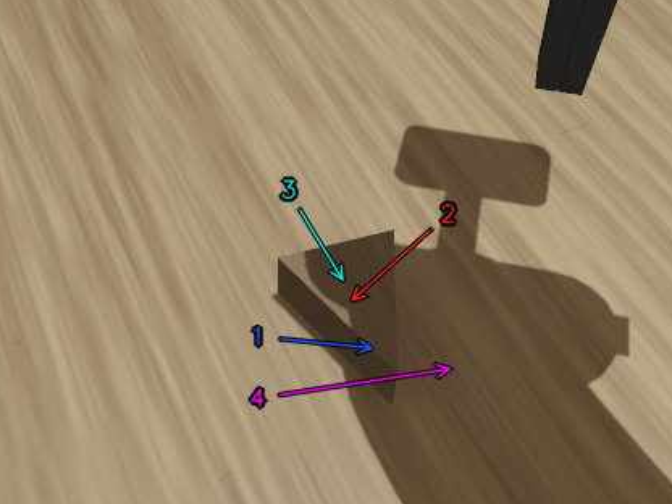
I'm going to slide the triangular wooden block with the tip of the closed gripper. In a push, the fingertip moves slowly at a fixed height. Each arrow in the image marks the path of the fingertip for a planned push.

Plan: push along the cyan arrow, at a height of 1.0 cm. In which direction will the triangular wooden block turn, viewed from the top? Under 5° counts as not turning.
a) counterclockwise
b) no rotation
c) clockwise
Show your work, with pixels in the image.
The push goes from (299, 209) to (342, 279).
In the image, it goes mostly down.
The center of mass is at (353, 301).
The push's line passes through the center of mass.
Pushing down, through the center of mass, slides it with almost no turn.
Answer: b
